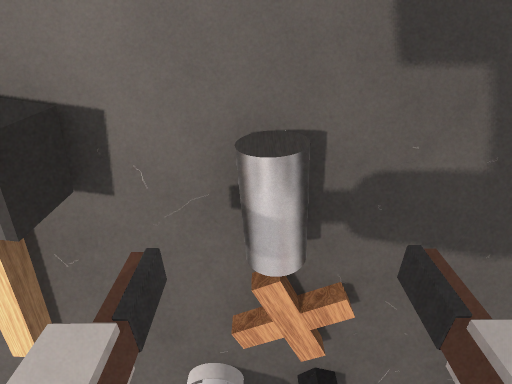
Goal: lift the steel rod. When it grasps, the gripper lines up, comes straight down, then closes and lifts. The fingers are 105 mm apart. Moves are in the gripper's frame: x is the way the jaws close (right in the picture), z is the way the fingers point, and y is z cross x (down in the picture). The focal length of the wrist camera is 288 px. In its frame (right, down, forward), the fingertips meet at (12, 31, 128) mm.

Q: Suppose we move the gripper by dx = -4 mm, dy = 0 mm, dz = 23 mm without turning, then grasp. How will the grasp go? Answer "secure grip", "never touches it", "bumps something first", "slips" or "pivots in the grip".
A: never touches it

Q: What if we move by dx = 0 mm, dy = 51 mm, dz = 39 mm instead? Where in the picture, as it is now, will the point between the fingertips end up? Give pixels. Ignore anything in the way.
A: (275, 277)

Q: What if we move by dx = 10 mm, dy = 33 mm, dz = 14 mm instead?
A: (296, 290)

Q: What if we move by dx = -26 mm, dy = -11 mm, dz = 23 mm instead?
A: (225, 213)

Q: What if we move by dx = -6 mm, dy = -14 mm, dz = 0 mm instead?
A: (267, 238)

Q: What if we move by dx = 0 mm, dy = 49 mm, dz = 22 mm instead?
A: (276, 297)

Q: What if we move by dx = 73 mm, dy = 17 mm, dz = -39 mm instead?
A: (496, 373)

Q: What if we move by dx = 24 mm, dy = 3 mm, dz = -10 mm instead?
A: (340, 284)

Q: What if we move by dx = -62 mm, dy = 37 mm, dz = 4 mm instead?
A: (160, 312)
